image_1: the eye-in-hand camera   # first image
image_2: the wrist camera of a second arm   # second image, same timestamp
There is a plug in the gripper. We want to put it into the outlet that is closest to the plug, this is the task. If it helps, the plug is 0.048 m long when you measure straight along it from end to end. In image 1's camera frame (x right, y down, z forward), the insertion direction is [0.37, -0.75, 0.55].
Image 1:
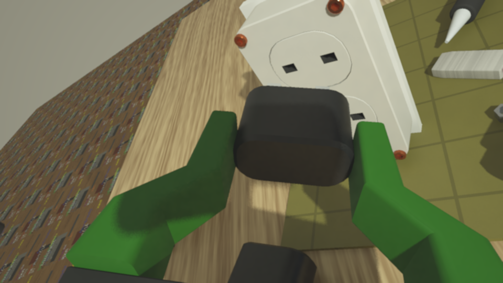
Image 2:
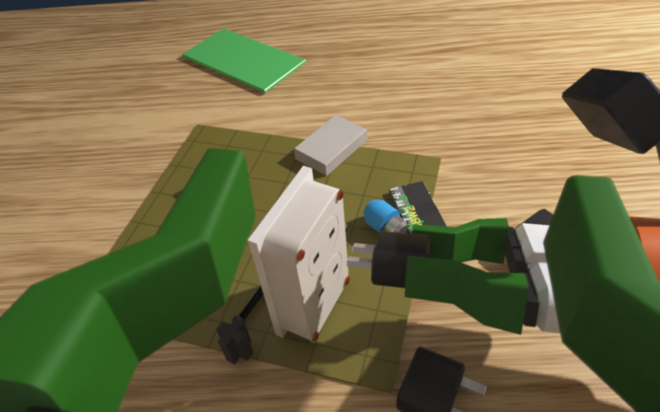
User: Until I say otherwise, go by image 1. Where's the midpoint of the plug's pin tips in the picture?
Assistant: [297, 87]

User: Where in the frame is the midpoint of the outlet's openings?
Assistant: [308, 63]

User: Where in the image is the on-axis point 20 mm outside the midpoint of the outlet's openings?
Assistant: [296, 90]

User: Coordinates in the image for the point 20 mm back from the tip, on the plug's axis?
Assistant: [295, 114]

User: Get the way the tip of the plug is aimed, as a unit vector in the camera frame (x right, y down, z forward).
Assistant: [0.15, -0.69, 0.71]

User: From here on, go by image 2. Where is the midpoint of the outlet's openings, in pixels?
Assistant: [324, 245]

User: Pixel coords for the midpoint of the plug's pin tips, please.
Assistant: [350, 254]

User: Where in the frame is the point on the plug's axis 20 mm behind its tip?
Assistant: [381, 257]

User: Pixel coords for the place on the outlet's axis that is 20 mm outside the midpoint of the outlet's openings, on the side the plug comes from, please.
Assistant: [352, 255]

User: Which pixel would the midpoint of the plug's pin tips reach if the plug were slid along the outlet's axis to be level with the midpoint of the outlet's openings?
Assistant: [324, 244]

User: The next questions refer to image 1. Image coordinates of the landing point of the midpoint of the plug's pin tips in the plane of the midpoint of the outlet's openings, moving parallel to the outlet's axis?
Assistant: [308, 63]

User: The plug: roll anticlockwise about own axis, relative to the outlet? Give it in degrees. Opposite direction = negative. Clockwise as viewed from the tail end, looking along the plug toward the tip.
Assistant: -30

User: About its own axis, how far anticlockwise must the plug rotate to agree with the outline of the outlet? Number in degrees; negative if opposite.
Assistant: 30

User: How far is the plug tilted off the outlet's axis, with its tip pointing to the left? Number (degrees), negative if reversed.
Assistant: 11

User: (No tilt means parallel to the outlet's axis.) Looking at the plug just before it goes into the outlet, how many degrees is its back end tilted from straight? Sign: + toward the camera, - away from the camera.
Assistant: +12°

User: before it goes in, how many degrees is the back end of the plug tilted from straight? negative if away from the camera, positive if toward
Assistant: +12°
